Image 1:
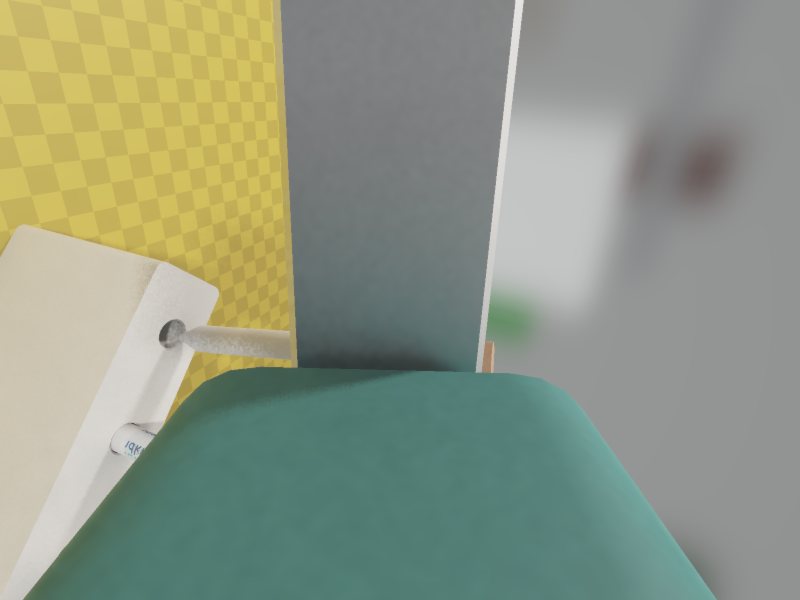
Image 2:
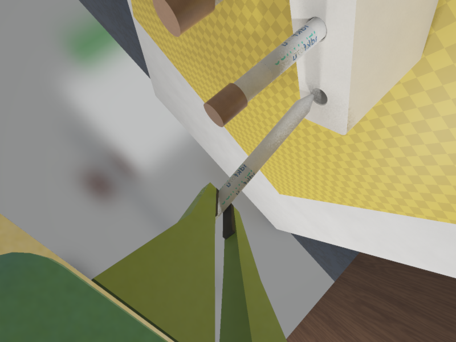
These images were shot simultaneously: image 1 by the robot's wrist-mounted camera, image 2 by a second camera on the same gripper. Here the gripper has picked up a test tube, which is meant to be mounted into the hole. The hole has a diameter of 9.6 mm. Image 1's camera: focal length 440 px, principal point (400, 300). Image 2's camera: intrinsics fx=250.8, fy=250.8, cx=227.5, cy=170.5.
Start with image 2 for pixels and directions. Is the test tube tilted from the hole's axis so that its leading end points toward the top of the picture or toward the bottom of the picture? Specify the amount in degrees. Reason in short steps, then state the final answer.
Leading end at (312, 95)
50 mm back along its center line: (250, 167)
If it were straight, that would be at (244, 157)
The difference has a component of 11.4 px toward the bottom of the picture
At about 2.01 px/mm, that's 11.4 / 2.01 = 5.7 mm
Its tail end leans asin(5.7 / 50) = 7° that way, so its leading end points toward the top of the picture
=> Up, 7°
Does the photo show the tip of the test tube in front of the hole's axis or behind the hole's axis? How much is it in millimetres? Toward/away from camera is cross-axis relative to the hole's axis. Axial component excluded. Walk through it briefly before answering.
Image 2: leading end at (312, 95), hole at (318, 96)
Image 1: leading end at (181, 337), hole at (172, 334)
Let g be the gap along the axis, d the offset away from image 2's camera, and s the offset downward in image 2
s ≈ -2.9 mm
In image 2 it looks 1.7 mm out along the axis: 0.8 g + 0.6 d + 0.01 s = 1.7
In image 1 it looks -0.2 mm across the axis (down is positive): -0.8 d - 0.6 s = -0.2
Solving: g = 0.3 mm, d = 2.4 mm
=> Behind, 2.4 mm
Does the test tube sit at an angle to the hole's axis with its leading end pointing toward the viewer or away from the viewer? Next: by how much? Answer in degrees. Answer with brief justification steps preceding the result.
If it were straight, the test tube would be seen about 54° from end-on
It's seen about 63° from end-on
Its tail end leans 63 - 54 = 9° away from the viewer, so its leading end points toward the viewer
=> Toward, 9°
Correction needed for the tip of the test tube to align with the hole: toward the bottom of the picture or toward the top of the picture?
Down
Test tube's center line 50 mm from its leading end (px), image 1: (315, 347)
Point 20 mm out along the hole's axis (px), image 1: (219, 350)
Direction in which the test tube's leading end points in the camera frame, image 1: [-0.96, -0.04, 0.28]
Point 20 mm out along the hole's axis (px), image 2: (292, 121)
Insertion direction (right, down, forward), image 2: [0.72, -0.66, 0.20]
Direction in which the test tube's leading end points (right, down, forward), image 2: [0.65, -0.75, 0.04]
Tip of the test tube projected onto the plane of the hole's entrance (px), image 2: (312, 94)
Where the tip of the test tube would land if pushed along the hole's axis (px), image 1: (180, 336)
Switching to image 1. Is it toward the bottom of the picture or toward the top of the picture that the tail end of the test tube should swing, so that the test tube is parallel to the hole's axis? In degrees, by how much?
Down, 11°
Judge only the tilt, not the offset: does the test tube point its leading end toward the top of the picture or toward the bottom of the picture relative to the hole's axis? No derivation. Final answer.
Down
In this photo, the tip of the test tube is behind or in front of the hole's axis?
Behind
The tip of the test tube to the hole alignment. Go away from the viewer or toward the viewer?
Toward
